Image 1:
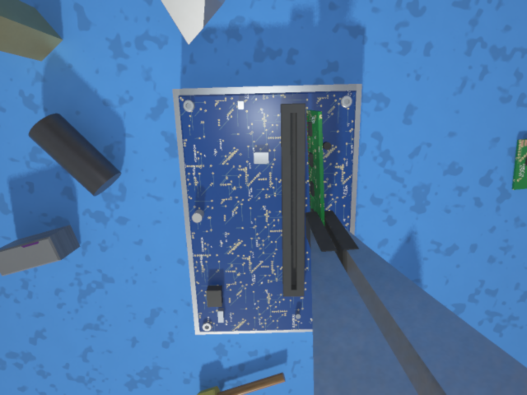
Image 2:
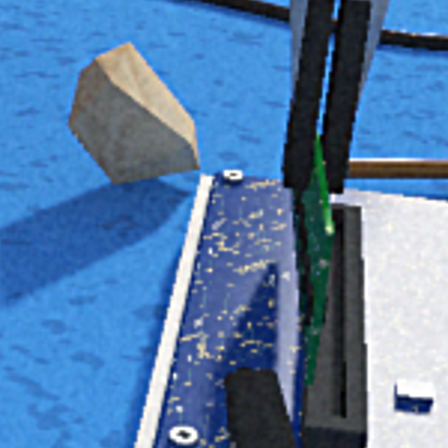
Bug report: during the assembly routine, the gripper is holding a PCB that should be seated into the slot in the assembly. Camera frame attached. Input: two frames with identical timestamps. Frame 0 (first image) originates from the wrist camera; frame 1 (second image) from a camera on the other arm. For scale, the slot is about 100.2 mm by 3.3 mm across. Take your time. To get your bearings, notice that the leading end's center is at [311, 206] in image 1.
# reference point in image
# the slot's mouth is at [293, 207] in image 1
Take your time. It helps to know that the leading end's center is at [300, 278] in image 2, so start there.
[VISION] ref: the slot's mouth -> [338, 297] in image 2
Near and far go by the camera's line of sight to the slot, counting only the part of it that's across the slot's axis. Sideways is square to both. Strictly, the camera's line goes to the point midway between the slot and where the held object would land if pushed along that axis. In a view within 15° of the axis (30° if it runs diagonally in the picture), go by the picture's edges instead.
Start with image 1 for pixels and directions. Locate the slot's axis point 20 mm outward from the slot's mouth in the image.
[297, 219]
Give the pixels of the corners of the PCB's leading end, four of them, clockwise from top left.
[306, 115], [309, 115], [315, 283], [312, 283]
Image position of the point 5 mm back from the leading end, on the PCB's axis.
[312, 209]
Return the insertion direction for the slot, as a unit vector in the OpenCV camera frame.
[0.00, -0.25, 0.97]
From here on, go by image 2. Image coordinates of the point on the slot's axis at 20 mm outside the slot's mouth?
[351, 214]
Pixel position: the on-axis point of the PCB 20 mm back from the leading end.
[311, 192]
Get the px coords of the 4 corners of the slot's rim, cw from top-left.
[331, 209], [344, 211], [345, 415], [328, 412]
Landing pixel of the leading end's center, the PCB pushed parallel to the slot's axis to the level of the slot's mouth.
[297, 296]
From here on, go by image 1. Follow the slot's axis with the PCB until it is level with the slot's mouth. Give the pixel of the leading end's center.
[310, 203]
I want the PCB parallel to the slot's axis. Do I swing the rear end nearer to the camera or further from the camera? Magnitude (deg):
2° nearer
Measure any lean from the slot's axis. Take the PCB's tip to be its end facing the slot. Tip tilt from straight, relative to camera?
2° toward the camera.
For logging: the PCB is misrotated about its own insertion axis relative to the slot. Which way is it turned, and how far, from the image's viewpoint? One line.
counterclockwise 3 degrees
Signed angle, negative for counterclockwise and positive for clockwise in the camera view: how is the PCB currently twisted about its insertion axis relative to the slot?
-3°
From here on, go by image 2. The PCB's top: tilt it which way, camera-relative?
Toward the camera.
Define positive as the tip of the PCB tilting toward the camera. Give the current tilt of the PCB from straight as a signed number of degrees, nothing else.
2
